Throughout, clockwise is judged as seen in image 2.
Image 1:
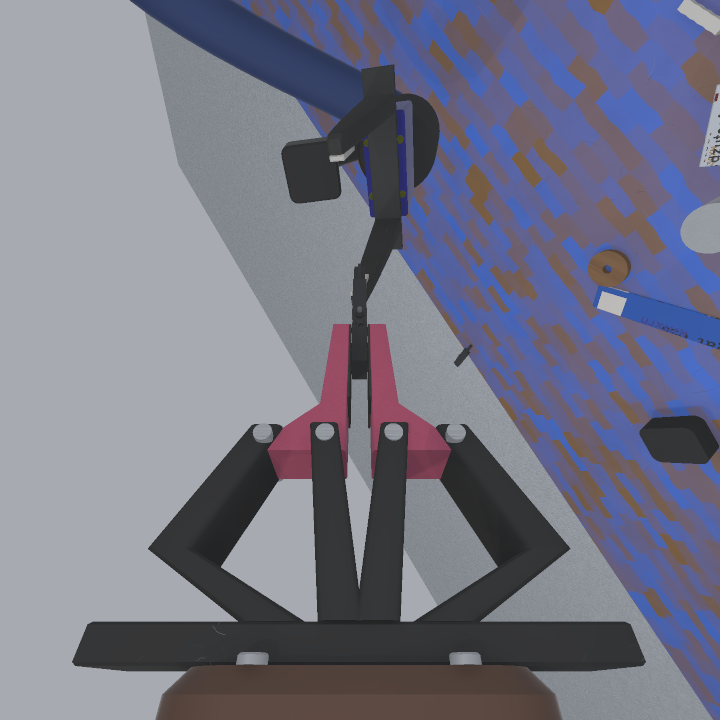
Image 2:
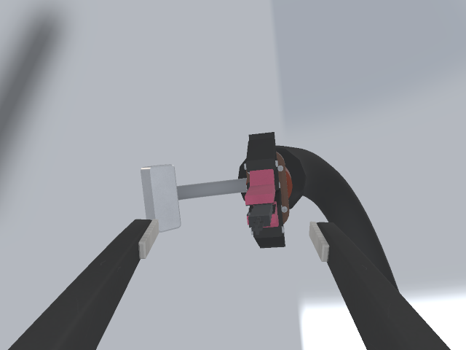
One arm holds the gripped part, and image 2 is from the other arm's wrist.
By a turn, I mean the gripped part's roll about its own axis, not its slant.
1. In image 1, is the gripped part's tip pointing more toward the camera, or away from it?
Away
